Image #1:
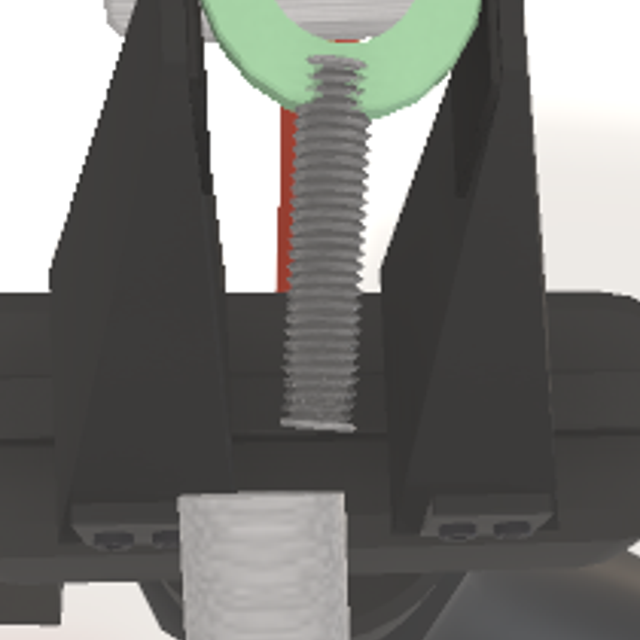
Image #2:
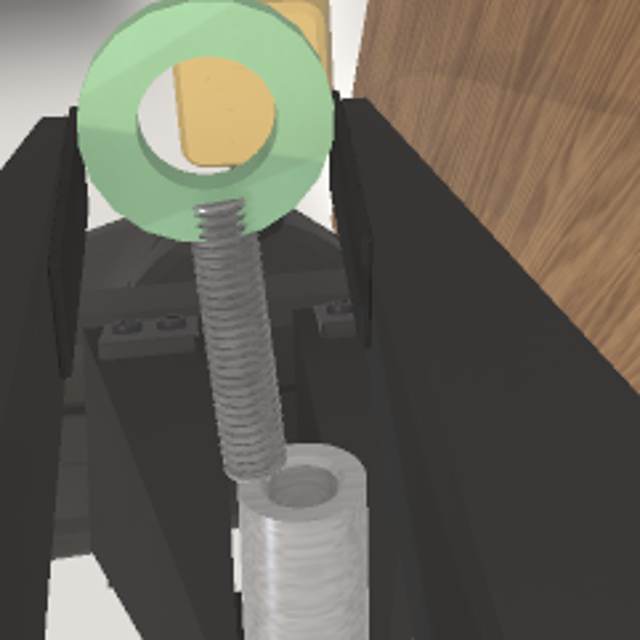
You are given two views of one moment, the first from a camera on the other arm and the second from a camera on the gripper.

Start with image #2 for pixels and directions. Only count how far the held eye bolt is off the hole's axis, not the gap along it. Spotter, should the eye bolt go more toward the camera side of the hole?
No
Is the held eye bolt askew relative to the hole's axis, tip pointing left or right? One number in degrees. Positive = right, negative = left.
5
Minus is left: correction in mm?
4.3 mm
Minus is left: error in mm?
-4.3 mm
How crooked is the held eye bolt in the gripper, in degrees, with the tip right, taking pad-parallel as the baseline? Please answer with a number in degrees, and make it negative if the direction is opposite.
5
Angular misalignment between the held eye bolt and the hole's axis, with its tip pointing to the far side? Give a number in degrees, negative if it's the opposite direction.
1
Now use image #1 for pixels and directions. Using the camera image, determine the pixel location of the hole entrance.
(262, 494)
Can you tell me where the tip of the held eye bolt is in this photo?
(317, 428)
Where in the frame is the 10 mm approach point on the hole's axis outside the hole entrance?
(256, 358)
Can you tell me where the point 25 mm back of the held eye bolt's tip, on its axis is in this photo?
(334, 92)
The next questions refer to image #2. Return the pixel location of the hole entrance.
(302, 480)
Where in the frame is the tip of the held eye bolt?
(255, 464)
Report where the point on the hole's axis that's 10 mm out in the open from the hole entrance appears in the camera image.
(299, 387)
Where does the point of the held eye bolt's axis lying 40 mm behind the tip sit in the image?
(198, 50)
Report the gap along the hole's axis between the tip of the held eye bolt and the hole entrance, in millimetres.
4.9 mm
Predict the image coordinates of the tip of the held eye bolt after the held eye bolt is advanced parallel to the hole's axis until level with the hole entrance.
(257, 511)
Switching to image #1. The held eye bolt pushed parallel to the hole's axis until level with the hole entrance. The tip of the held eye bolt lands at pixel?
(319, 491)
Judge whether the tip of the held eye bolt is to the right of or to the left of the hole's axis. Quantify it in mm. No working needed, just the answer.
Right, 4.4 mm
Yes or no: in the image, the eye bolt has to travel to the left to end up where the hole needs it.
Yes
